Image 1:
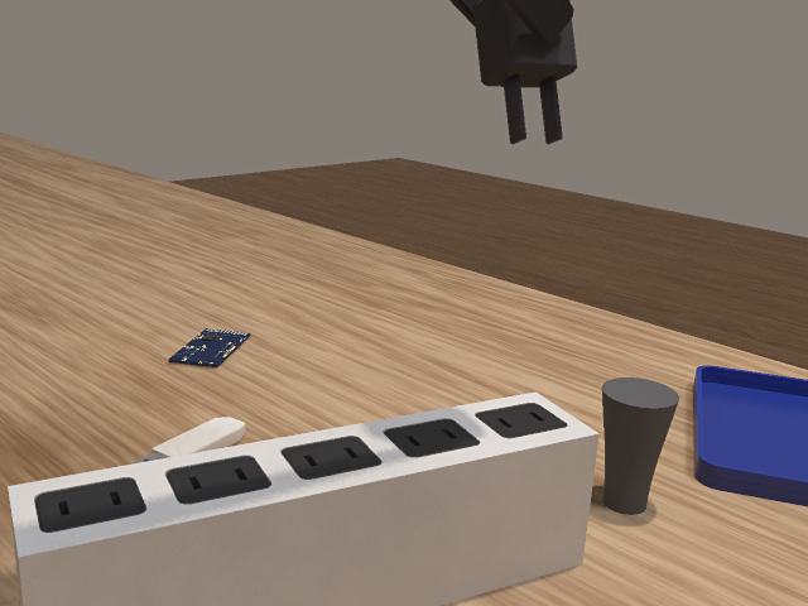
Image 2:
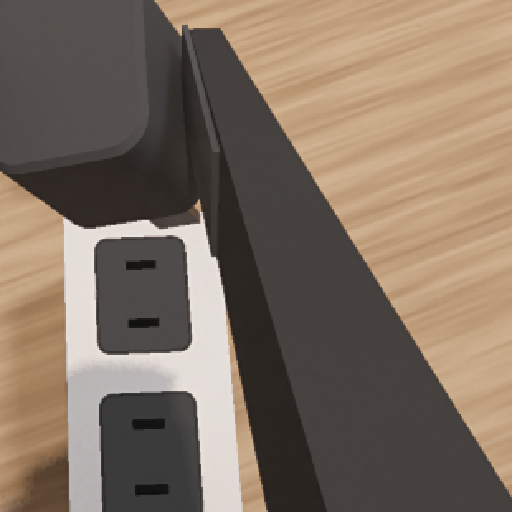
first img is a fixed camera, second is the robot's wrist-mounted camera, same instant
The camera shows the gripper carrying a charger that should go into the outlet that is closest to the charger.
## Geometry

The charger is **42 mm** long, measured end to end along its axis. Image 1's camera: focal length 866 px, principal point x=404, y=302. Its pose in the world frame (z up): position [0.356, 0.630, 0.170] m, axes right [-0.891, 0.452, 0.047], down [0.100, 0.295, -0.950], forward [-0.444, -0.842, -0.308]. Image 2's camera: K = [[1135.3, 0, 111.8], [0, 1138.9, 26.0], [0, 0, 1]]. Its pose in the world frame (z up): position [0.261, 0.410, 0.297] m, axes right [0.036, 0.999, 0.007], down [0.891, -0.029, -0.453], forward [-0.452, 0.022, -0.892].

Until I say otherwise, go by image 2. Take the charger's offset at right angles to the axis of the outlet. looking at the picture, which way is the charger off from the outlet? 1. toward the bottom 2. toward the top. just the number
1
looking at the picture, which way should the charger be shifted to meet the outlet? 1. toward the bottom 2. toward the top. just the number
2
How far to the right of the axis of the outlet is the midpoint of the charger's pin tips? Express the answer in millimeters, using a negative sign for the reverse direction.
2
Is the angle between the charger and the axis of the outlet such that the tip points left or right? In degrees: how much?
Right, 22°
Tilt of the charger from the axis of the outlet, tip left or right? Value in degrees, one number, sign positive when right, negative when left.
22
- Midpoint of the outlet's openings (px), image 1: x=520, y=419
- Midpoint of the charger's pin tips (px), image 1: x=536, y=142
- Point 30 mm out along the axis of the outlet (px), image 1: x=529, y=333
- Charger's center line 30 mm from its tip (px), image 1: x=525, y=40
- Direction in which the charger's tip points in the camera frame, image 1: [0.11, 0.99, -0.03]
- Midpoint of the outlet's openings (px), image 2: x=142, y=293
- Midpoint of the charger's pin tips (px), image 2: x=177, y=180
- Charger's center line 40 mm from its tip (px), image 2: x=69, y=72
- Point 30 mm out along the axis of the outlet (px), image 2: x=146, y=256
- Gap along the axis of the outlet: 91 mm
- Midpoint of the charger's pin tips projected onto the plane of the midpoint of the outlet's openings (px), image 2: x=153, y=319
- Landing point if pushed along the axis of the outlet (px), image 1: x=510, y=425
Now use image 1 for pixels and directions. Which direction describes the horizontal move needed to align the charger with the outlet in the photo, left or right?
Right
